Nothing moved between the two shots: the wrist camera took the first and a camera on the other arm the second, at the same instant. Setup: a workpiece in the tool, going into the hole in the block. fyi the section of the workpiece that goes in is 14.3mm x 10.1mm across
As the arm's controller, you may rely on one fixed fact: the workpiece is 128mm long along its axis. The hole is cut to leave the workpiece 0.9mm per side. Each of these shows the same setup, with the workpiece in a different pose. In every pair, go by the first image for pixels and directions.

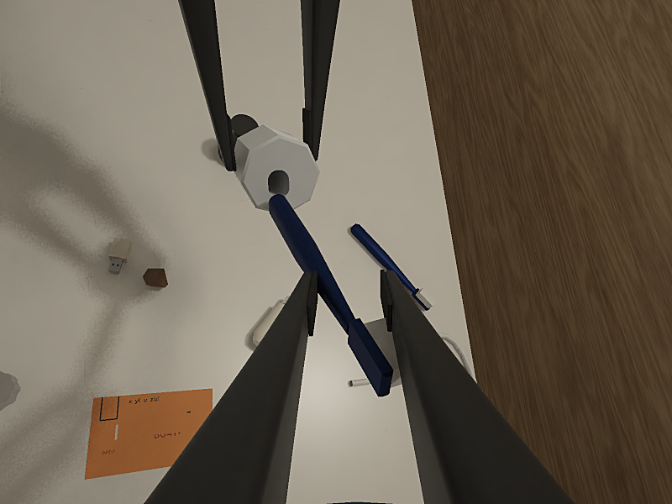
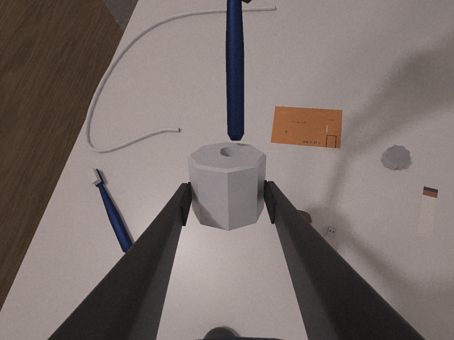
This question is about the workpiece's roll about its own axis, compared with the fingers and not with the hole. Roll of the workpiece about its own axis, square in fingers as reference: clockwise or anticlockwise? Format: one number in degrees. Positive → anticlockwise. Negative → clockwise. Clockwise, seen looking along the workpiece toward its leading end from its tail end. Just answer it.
-4.7
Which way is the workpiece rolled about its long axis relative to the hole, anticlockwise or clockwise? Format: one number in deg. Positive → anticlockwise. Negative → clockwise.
0.0
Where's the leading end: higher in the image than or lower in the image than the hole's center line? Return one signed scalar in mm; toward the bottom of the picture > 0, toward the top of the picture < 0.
9.0
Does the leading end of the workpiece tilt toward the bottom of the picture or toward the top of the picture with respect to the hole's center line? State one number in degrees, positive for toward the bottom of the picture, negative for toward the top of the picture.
-7.5
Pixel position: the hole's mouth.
(278, 184)

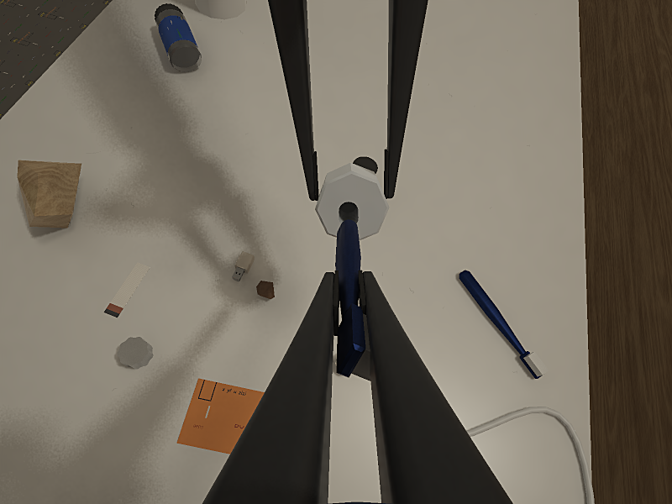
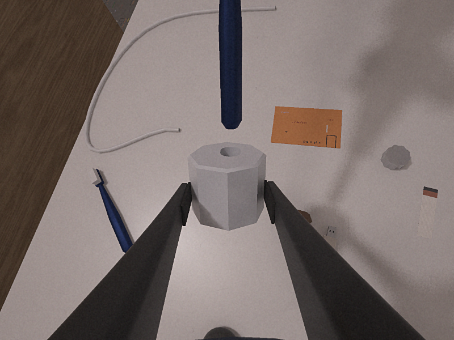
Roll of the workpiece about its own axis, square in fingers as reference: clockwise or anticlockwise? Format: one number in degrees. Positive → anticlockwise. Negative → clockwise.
-27.1
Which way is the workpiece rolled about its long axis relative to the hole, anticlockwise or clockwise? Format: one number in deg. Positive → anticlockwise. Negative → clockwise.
-27.1
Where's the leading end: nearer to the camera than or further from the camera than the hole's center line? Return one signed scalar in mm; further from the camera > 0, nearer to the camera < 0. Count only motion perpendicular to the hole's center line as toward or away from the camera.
5.3
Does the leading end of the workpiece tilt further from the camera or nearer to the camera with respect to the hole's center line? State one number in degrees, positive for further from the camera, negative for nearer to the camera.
0.0
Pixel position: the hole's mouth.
(348, 214)

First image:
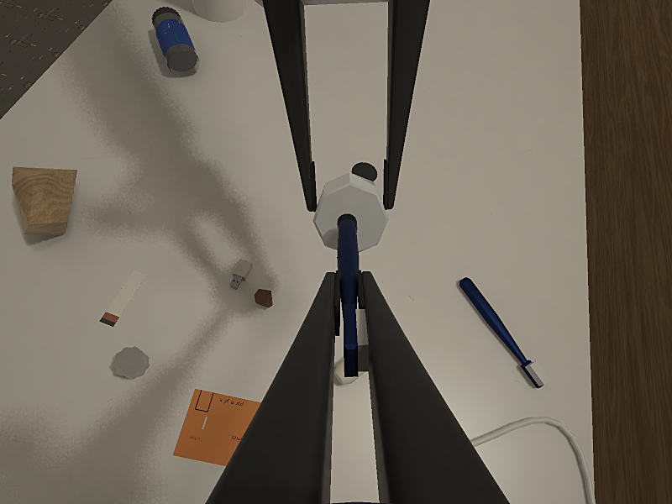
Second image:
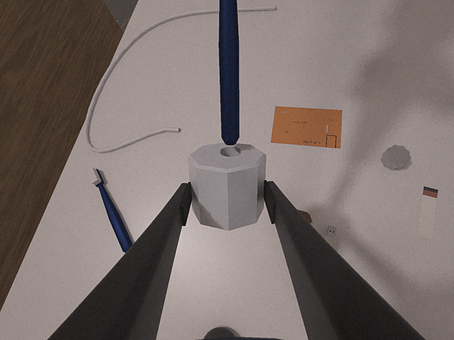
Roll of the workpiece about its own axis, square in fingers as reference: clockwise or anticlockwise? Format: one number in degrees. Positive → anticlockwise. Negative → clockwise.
0.0
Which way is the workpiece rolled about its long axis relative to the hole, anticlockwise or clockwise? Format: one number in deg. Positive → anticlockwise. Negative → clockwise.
0.0
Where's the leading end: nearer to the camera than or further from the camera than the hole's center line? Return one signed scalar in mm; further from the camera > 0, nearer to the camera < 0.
0.0
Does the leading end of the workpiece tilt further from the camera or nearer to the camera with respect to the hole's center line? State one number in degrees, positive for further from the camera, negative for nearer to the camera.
0.0
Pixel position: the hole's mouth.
(347, 226)

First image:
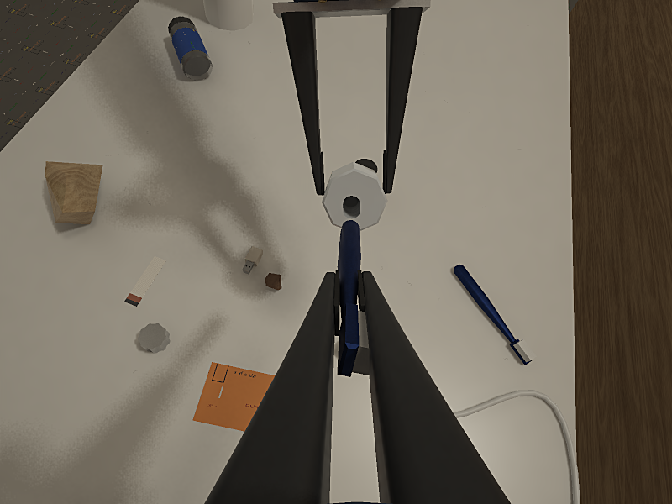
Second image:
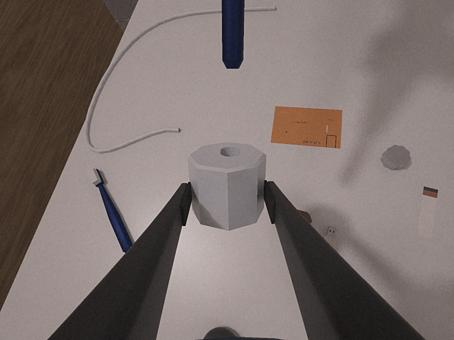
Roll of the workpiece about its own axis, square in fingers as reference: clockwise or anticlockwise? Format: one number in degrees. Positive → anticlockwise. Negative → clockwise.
-13.6
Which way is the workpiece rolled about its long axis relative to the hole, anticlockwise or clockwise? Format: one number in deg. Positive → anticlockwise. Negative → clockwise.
-13.6
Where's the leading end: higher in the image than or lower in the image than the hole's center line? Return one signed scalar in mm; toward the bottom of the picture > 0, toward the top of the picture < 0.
2.9
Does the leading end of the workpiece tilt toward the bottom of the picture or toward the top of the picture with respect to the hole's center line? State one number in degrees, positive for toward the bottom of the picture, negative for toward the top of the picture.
-0.5
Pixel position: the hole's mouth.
(351, 207)

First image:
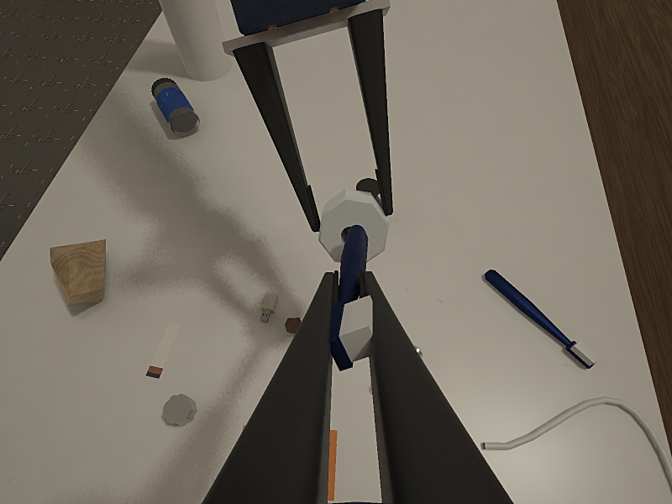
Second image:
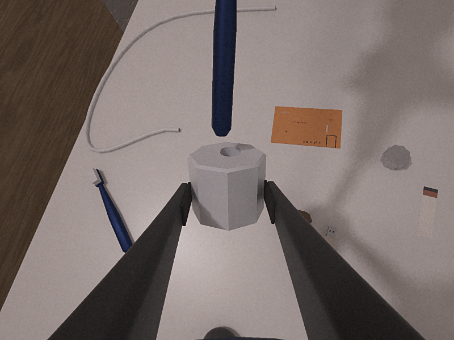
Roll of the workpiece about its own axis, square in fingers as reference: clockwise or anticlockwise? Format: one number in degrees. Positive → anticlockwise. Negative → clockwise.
22.2
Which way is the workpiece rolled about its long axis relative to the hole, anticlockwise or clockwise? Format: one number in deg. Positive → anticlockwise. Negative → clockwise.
10.3
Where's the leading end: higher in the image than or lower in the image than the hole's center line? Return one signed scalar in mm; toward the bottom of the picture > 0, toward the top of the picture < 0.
-5.9
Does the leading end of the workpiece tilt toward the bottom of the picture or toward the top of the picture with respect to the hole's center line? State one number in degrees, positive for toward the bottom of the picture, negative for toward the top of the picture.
-0.9
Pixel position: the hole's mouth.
(351, 239)
